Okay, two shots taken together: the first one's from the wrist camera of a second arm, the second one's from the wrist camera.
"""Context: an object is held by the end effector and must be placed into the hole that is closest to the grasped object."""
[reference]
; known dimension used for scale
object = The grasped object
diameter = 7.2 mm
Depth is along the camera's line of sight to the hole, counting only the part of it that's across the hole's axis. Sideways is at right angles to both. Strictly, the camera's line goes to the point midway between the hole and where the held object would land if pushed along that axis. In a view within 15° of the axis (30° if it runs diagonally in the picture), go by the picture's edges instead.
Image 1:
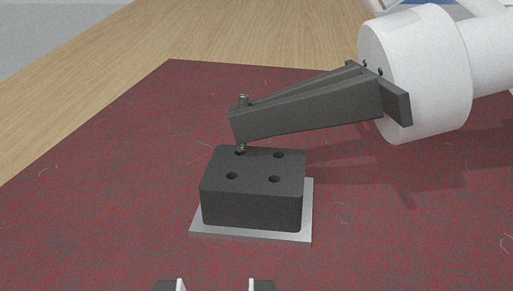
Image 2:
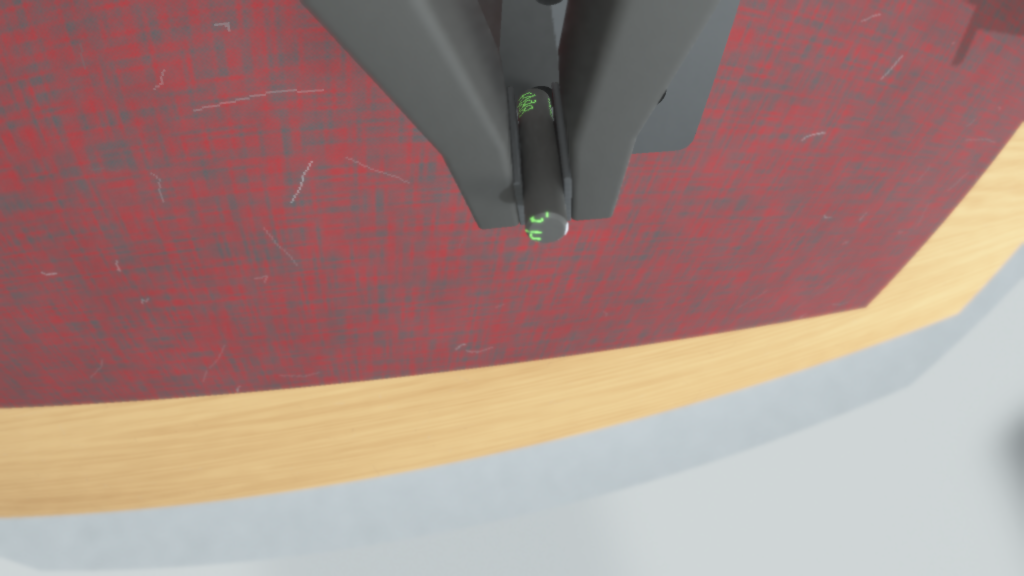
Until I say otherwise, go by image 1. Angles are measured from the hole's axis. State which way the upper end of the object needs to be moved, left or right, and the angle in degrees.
Left, 5 degrees
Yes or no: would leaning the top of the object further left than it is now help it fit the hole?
yes
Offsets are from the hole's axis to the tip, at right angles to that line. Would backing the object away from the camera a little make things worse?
Yes
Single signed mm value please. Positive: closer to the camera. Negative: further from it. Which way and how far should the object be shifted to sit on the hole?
1.2
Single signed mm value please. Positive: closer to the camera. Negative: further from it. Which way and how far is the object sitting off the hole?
-1.2
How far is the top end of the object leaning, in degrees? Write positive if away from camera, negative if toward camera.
+11°
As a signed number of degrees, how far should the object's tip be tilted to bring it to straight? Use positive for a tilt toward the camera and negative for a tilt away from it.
-11°
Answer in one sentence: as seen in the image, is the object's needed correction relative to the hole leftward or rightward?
Its needed correction is leftward.
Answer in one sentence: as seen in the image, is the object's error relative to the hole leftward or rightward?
Its error is rightward.
